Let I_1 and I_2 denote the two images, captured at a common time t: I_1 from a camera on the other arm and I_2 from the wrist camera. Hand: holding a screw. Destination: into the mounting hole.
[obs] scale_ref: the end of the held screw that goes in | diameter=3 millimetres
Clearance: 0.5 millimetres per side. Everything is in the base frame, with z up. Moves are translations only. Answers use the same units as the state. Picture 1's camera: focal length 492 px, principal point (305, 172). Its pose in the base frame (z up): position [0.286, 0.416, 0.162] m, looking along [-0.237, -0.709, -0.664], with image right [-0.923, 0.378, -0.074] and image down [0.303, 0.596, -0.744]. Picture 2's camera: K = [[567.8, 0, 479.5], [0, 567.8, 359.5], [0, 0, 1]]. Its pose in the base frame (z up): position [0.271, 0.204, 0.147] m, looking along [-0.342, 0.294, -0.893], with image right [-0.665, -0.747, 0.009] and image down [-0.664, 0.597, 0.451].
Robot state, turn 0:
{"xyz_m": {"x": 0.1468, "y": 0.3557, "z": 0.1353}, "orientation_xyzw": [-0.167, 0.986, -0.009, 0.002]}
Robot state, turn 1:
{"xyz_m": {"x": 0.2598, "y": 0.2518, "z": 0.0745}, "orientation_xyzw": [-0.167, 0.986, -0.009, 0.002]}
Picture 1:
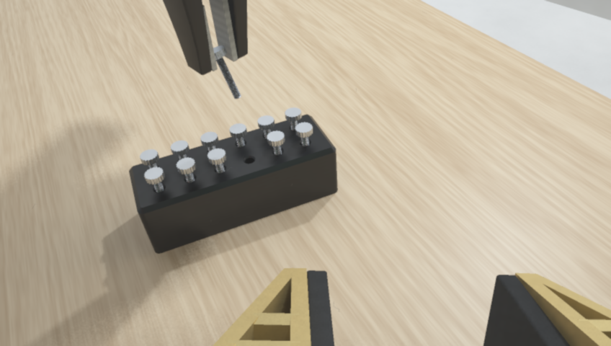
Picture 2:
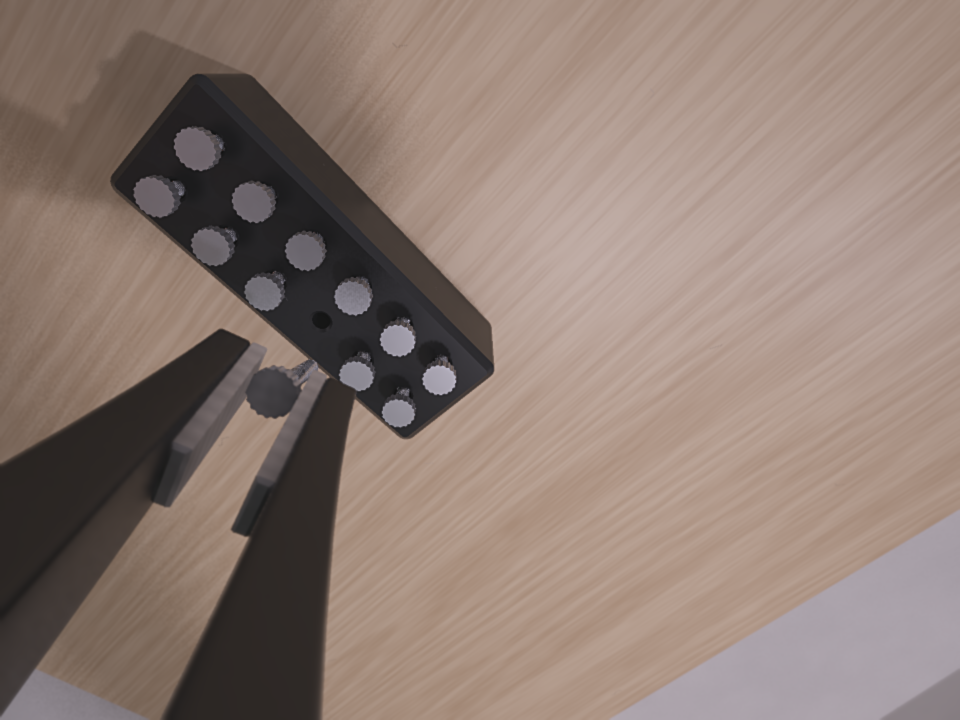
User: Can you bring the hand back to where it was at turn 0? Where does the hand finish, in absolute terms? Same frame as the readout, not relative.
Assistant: {"x": 0.1468, "y": 0.3557, "z": 0.1353}
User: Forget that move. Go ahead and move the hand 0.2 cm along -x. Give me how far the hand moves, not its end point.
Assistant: {"x": -0.0020, "y": 0.0000, "z": 0.0000}
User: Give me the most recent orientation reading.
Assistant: [-0.167, 0.986, -0.009, 0.002]
